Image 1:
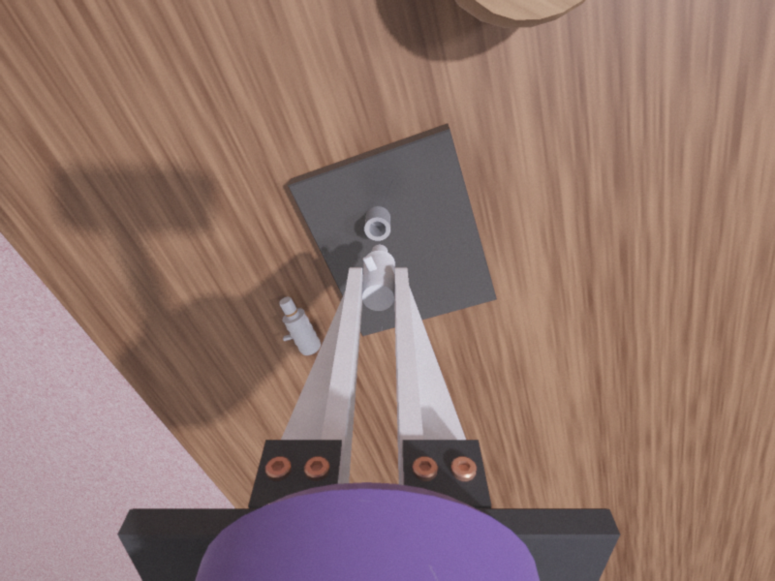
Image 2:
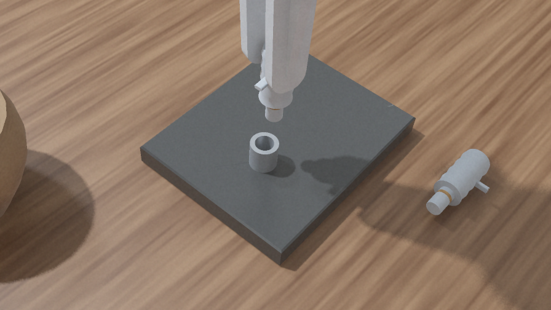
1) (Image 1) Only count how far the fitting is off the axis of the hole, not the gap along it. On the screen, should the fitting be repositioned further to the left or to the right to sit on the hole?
It should be repositioned further to the left.

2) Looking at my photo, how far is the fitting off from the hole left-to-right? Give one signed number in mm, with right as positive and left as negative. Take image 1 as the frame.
+1.3 mm

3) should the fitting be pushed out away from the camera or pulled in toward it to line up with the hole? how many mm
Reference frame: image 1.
pulled in toward the camera, 4.0 mm

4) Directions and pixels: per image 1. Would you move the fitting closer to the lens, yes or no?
Yes
